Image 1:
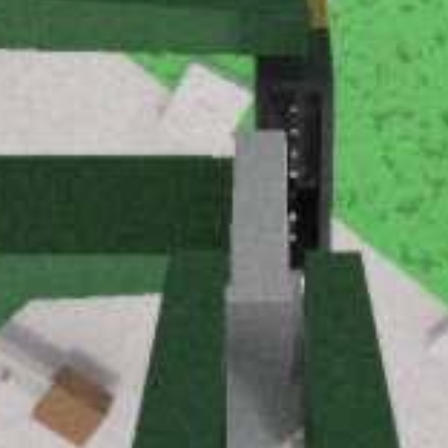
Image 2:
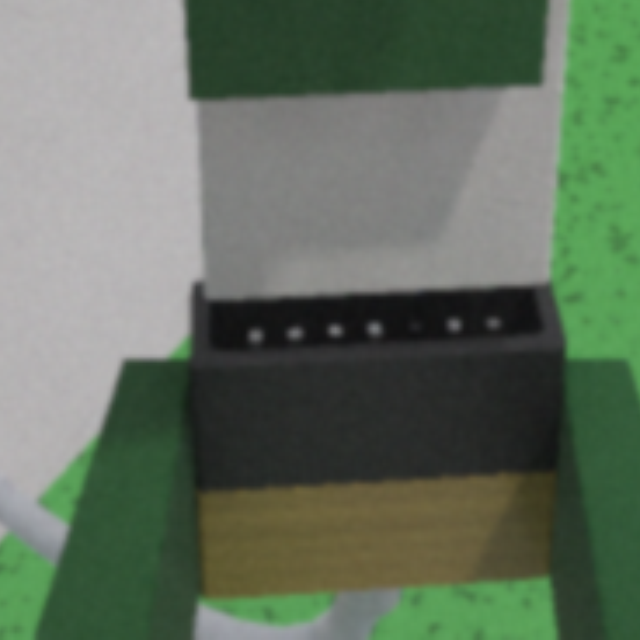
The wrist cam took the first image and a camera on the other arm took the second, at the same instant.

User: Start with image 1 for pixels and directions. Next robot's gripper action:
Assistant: Move the held plug 3.8 mm right. Then guide it straight in.
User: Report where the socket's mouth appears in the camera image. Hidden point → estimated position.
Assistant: [293, 182]
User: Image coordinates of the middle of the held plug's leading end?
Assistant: [261, 220]
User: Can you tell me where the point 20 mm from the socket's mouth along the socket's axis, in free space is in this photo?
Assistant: [297, 296]
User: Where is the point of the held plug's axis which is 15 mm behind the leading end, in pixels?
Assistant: [260, 311]
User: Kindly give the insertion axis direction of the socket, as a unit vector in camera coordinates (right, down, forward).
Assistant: [0.01, -0.38, 0.92]
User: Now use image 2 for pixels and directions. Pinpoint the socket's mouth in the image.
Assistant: [375, 313]
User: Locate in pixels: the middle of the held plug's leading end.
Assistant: [375, 267]
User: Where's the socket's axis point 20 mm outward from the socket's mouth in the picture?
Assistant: [377, 91]
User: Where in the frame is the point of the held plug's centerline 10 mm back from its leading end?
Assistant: [377, 152]
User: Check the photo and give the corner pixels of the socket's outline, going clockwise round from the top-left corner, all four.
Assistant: [209, 292], [532, 276], [546, 334], [208, 352]
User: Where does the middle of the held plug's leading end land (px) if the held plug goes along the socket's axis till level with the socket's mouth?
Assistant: [374, 350]
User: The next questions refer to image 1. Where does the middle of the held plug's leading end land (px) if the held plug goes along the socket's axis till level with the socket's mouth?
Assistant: [261, 179]
